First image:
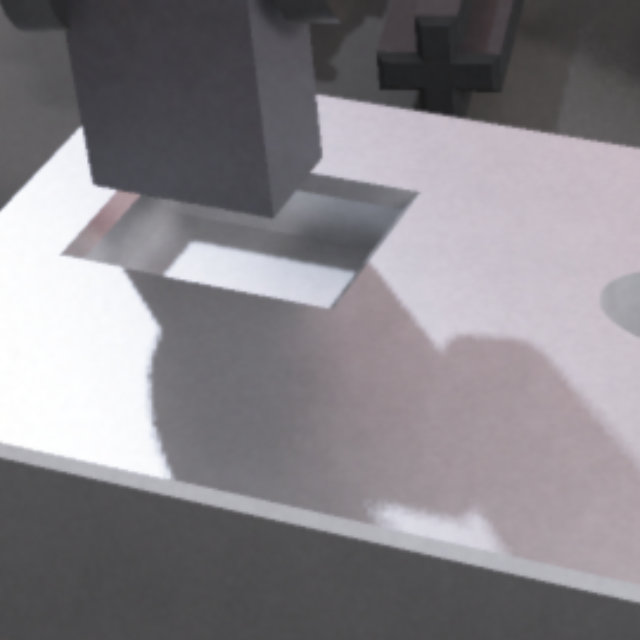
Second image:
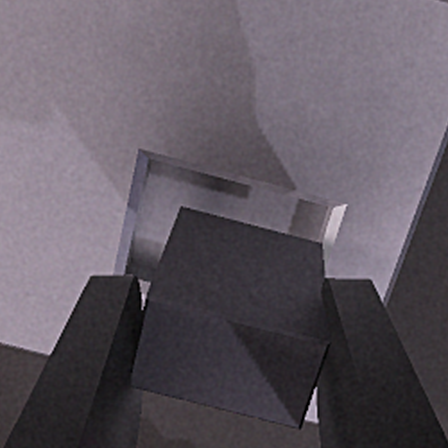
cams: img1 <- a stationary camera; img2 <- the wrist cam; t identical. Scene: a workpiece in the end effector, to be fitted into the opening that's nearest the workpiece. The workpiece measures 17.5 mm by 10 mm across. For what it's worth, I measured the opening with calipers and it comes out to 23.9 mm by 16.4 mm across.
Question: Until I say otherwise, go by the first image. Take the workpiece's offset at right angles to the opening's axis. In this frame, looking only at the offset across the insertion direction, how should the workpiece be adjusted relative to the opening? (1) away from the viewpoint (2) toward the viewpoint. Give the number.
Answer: 2
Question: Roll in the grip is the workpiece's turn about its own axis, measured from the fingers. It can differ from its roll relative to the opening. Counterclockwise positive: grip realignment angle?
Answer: +13°
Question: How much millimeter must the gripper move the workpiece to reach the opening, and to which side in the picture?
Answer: 2.3 mm to the right
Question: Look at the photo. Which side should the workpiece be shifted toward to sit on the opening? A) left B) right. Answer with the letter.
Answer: B
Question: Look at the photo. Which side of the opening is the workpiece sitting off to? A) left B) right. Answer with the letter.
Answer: A
